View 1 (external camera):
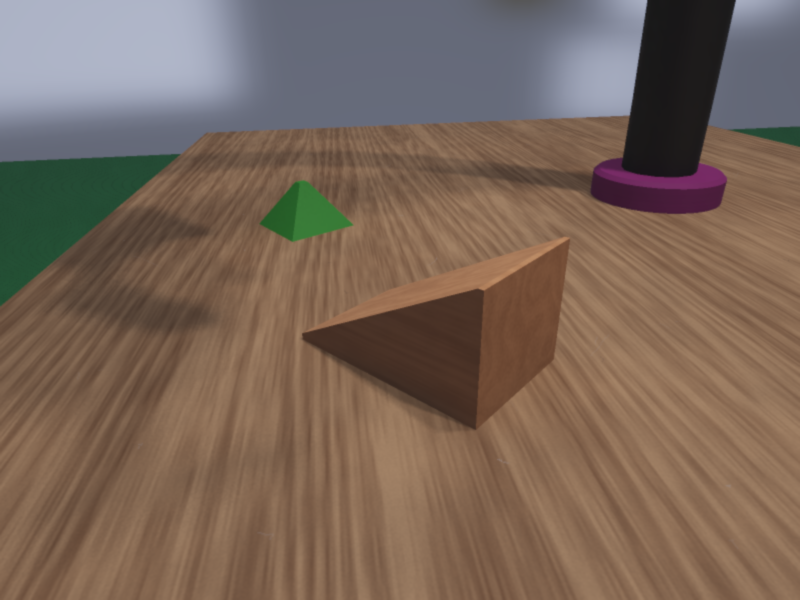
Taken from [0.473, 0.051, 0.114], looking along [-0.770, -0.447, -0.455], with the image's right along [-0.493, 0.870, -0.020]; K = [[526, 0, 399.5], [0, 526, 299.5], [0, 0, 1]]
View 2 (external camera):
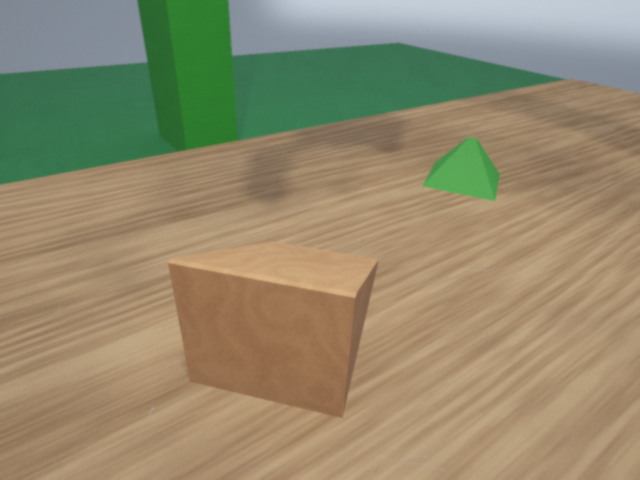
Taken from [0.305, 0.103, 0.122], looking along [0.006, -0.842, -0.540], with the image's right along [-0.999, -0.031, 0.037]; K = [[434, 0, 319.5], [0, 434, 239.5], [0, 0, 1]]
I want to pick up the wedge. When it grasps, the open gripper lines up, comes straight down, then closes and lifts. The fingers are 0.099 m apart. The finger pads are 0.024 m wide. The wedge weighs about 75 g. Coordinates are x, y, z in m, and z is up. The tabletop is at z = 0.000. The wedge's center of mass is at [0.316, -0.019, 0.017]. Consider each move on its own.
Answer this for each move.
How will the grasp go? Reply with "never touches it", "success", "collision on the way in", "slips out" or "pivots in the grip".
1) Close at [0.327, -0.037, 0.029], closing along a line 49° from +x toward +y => slips out
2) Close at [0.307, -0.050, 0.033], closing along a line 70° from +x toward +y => collision on the way in
